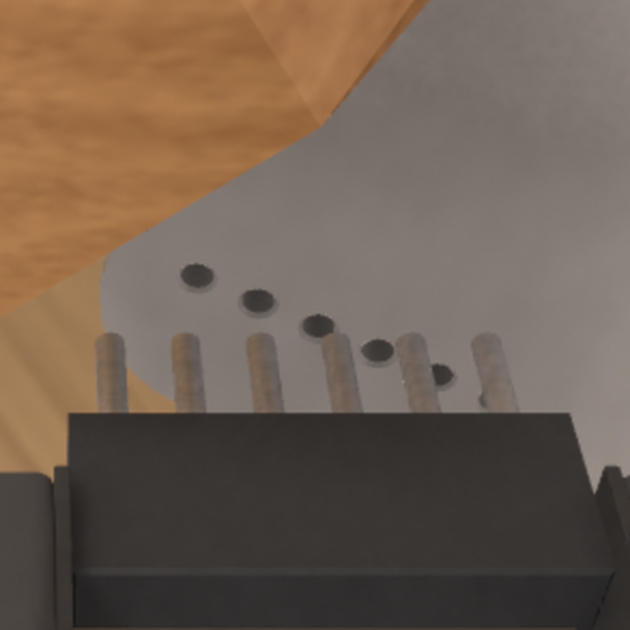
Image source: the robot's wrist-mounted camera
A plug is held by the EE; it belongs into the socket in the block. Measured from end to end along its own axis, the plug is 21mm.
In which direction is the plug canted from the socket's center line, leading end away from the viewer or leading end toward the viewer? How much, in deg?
2 degrees toward
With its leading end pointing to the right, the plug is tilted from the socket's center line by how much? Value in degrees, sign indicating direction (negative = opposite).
-8
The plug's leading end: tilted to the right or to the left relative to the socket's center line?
Left
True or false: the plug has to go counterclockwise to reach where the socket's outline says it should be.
False.
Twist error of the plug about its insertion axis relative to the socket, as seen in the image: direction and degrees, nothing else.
counterclockwise 23°
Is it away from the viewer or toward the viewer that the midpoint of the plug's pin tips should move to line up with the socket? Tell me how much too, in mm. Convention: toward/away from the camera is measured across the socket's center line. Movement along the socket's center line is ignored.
9.9 mm away
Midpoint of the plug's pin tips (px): [297, 342]
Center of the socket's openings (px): [348, 341]
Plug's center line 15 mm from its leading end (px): [325, 519]
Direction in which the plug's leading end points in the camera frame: [0.00, -0.68, 0.73]
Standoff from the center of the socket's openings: 10.4 mm
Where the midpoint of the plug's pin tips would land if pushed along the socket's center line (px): [301, 241]
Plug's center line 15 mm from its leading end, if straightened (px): [291, 514]
